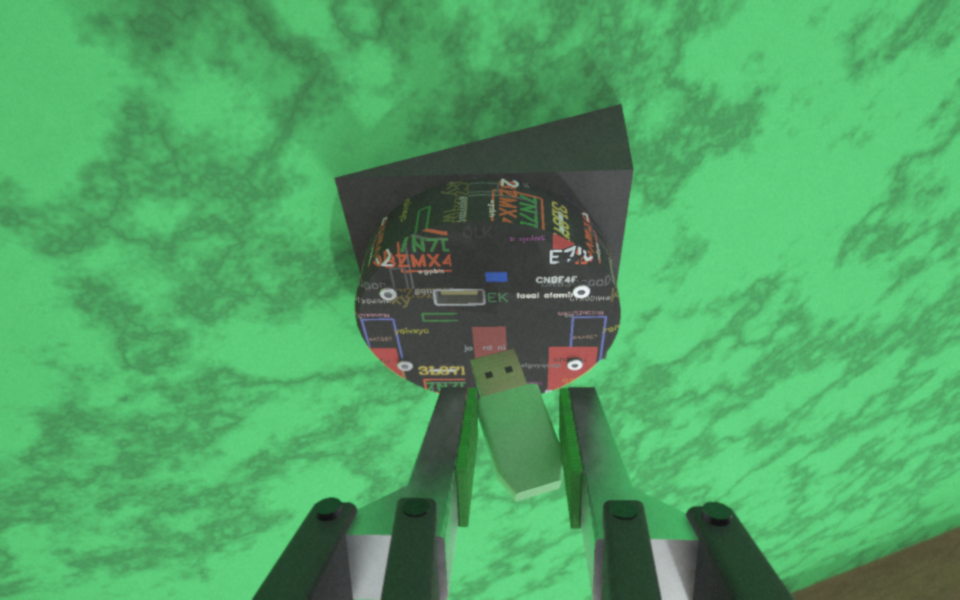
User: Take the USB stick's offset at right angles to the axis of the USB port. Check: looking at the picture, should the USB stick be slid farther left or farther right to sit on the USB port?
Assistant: Farther left
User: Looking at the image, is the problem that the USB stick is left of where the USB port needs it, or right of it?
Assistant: It's right of it.
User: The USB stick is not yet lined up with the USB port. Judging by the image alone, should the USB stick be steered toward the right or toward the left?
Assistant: Toward the left
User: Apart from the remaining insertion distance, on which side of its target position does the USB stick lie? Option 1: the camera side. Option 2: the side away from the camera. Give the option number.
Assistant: 2
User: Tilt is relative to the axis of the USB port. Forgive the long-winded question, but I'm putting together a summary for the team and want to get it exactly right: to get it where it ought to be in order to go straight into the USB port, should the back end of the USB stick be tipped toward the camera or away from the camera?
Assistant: Toward
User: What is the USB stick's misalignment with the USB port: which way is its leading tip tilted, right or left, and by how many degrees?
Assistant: Left, 18.6 degrees
